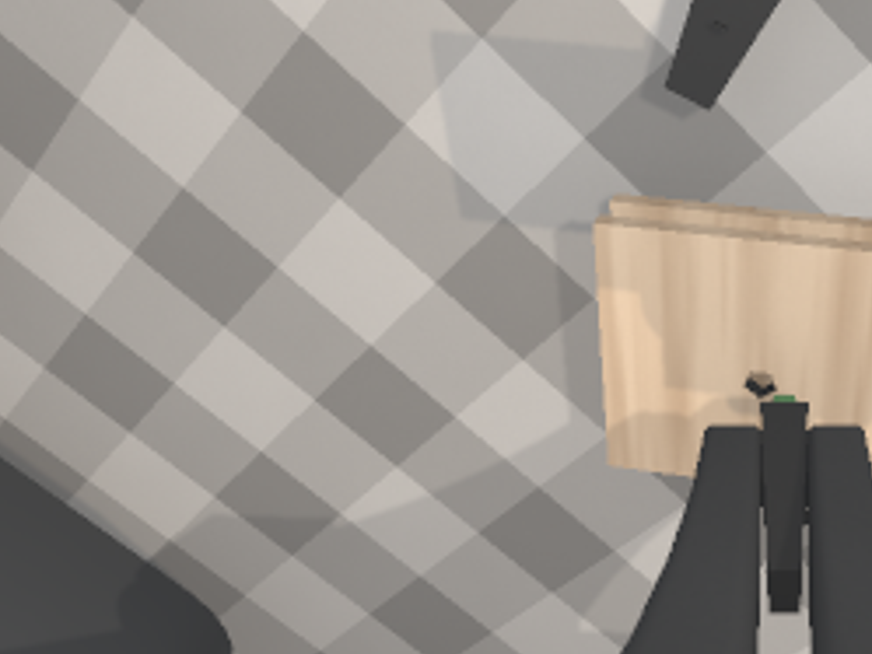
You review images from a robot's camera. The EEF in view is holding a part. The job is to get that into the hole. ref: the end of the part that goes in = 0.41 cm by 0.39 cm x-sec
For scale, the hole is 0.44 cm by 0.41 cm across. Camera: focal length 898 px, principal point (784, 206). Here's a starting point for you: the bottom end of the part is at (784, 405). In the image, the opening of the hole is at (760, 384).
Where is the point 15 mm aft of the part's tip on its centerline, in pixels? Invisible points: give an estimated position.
(784, 487)
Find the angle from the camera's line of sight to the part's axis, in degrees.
38
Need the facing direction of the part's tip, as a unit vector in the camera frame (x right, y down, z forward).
[0.00, -0.43, 0.90]
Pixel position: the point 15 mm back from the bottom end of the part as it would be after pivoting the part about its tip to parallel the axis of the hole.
(765, 486)
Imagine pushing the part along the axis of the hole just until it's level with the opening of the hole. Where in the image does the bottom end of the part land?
(785, 402)
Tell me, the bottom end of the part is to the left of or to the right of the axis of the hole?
right
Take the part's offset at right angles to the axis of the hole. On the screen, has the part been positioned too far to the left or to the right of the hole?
It has been positioned too far to the right.
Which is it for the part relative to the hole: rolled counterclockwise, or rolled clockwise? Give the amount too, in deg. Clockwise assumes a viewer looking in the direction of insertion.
Can't tell exactly from this view: probably between 14° clockwise and 19° counterclockwise. A closer look or another angle would help.
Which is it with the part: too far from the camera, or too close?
Too far from the camera, 1.7 mm.
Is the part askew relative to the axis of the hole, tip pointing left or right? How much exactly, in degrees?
8° left
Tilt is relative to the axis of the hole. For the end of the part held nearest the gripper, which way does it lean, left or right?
right
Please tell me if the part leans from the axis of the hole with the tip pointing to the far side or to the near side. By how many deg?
2° to the far side
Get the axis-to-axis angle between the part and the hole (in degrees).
9
